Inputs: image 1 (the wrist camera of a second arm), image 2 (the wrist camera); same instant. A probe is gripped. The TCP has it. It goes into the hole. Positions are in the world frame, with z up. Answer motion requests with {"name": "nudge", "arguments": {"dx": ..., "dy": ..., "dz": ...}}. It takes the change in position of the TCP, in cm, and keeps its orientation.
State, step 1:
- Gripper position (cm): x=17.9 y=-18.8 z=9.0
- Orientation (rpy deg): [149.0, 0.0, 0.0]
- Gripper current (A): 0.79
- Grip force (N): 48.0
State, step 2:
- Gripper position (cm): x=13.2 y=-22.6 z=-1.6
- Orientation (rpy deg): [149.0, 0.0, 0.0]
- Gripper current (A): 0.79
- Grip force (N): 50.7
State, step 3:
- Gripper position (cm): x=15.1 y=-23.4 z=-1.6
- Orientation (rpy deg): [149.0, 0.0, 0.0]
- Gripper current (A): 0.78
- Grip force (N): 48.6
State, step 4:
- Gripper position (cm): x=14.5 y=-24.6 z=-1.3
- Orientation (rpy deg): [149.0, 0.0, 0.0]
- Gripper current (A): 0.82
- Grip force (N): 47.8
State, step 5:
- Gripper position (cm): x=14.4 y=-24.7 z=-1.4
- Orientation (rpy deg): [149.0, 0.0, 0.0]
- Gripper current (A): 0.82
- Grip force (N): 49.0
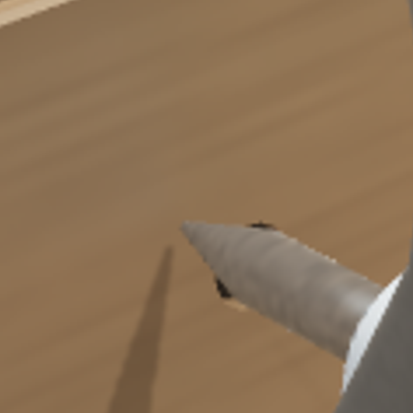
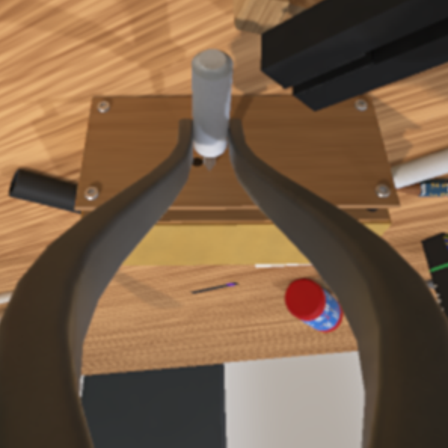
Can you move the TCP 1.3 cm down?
{"name": "nudge", "arguments": {"dx": 0.0, "dy": 0.0, "dz": -1.3}}
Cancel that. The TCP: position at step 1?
x=17.9 y=-18.8 z=9.0
